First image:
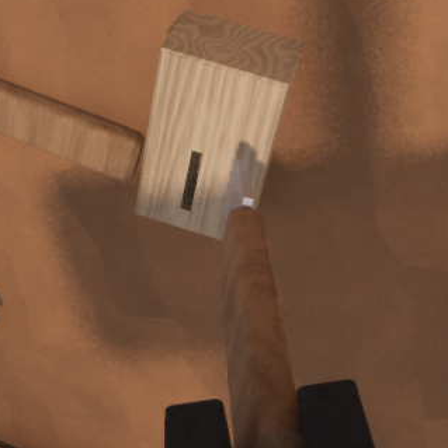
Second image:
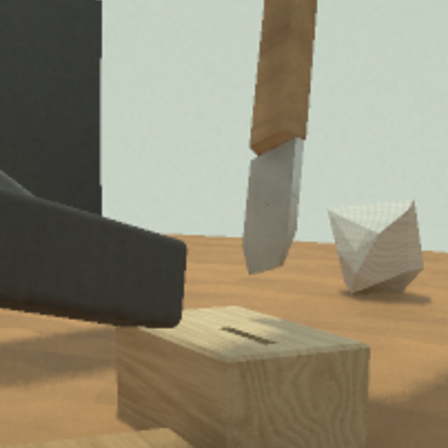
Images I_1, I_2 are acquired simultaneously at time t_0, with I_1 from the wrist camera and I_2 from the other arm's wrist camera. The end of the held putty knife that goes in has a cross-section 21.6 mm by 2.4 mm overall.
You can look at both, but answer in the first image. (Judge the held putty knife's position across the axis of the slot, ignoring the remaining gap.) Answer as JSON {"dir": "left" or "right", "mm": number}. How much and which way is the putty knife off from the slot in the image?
{"dir": "right", "mm": 10.8}

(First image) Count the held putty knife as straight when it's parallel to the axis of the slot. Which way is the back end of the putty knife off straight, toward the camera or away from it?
Toward the camera, by 17°.

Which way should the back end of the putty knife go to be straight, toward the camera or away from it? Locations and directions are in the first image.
Away from the camera, by 17°.

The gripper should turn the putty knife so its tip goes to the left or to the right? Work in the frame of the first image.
So the tip goes to the right.

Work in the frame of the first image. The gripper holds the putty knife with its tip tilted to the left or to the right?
The tip is tilted to the left.

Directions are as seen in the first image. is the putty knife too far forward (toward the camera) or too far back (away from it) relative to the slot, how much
too far forward, 15.5 mm

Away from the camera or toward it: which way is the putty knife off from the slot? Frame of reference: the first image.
toward
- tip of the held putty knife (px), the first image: (231, 183)
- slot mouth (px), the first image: (191, 181)
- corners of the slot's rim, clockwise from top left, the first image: (191, 150), (202, 153), (190, 211), (180, 208)
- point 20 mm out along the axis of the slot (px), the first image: (172, 222)
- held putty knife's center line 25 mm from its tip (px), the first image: (237, 225)
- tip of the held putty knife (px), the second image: (265, 270)
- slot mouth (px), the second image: (246, 335)
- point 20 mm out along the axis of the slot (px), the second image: (247, 246)
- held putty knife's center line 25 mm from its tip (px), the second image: (274, 174)
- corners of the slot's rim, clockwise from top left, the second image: (216, 328), (229, 327), (278, 343), (265, 344)
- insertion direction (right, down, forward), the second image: [-0.01, 0.96, 0.28]
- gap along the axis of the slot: 12.6 mm
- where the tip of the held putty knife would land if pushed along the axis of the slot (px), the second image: (264, 321)
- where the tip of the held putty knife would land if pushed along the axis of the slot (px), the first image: (241, 158)

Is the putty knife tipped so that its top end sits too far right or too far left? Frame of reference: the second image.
right

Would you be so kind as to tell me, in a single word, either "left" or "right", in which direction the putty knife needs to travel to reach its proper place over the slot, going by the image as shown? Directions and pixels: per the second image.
left
